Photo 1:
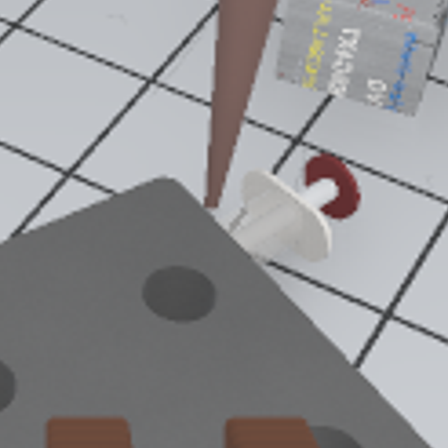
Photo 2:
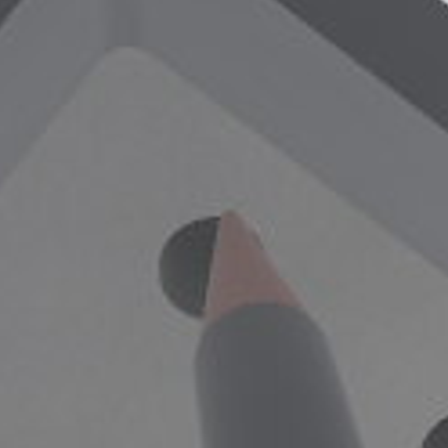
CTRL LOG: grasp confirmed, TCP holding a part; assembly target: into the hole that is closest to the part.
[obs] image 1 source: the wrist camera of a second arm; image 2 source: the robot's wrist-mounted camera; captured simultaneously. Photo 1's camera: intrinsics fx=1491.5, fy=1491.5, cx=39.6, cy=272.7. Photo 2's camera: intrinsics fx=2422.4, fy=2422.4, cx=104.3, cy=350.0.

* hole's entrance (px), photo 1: [179, 293]
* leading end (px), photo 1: [211, 205]
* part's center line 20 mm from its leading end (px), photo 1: [232, 86]
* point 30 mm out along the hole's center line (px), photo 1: [202, 136]
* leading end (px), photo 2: [230, 220]
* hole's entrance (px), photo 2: [213, 269]
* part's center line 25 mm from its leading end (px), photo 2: [245, 288]
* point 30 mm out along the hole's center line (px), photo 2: [229, 392]
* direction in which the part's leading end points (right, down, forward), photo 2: [0.00, -0.27, 0.96]
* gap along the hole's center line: 10.1 mm
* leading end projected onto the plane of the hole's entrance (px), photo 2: [224, 185]
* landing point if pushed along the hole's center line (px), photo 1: [203, 255]

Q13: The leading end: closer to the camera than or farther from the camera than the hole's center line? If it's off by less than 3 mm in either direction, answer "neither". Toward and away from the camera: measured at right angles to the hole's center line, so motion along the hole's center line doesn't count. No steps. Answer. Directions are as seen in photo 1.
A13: farther

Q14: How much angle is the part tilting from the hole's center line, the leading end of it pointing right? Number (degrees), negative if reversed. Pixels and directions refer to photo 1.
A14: -1

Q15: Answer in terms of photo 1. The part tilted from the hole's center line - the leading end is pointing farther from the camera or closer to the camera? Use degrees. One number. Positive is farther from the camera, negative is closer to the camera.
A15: -6

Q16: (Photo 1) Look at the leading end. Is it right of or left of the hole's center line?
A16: right

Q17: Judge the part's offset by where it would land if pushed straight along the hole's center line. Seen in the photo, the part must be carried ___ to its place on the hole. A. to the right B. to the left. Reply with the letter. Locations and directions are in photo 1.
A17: B
